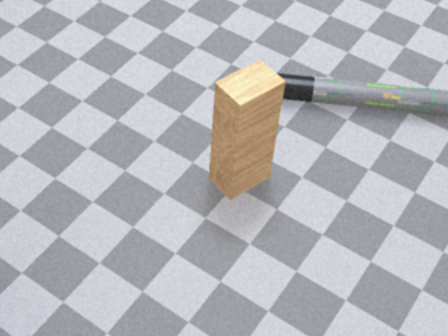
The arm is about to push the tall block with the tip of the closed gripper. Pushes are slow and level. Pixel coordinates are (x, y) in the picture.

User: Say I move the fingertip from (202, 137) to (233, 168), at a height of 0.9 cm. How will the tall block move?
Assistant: It slides, and turns counterclockwise by about 25° (seen from above).
